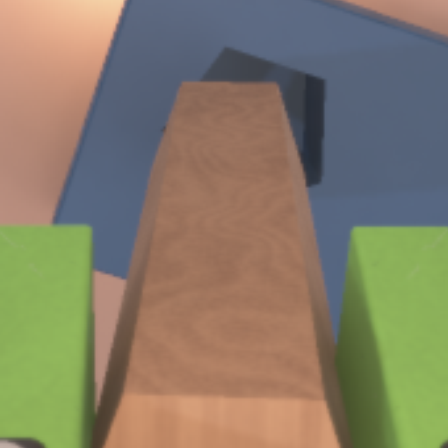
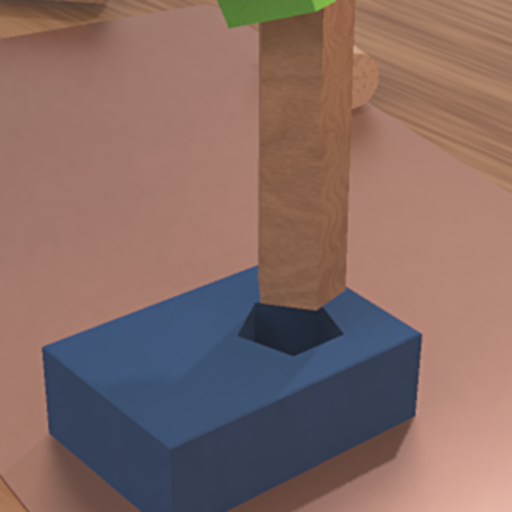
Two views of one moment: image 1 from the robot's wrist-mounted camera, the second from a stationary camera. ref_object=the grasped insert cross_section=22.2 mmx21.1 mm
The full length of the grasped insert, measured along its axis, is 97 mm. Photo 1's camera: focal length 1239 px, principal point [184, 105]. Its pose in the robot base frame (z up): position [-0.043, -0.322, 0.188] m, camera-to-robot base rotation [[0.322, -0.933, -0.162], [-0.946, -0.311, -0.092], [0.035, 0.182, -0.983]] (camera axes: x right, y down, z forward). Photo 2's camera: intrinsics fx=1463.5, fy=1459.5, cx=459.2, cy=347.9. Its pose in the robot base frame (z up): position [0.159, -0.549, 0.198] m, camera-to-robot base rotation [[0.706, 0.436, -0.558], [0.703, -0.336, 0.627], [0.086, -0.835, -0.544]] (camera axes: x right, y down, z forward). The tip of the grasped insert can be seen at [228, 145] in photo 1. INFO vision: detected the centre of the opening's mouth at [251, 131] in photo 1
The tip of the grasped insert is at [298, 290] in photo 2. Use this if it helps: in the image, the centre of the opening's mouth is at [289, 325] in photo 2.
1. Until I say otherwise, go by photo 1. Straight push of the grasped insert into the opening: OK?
No. Tilt the grasped insert's tail end 4° right and 3° up in the image, pivoting on its tip. Turn it 18° clockwise, as seen from its tail end. Move the grasped insert 4.1 mm right. Then push it straight in.

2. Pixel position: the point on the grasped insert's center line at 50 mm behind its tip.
[225, 271]

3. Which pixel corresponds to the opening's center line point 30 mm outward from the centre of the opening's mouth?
[272, 178]

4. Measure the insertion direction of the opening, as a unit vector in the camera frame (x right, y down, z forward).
[-0.04, -0.18, 0.98]

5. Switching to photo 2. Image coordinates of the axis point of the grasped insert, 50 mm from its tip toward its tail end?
[301, 94]

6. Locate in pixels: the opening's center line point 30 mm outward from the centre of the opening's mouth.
[292, 218]

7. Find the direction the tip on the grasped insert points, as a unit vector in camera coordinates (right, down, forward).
[-0.07, 0.88, 0.47]

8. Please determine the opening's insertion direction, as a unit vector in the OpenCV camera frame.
[-0.09, 0.83, 0.54]

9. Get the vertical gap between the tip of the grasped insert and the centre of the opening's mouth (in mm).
8.0 mm

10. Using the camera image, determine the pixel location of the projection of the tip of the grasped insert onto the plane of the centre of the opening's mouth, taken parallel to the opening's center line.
[297, 317]

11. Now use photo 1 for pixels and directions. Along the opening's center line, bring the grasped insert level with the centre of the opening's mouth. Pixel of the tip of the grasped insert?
[224, 134]

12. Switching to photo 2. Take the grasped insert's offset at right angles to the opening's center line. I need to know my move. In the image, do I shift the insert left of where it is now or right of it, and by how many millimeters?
Left of it, 1.8 mm

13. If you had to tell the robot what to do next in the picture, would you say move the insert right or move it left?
I'd say move it left.
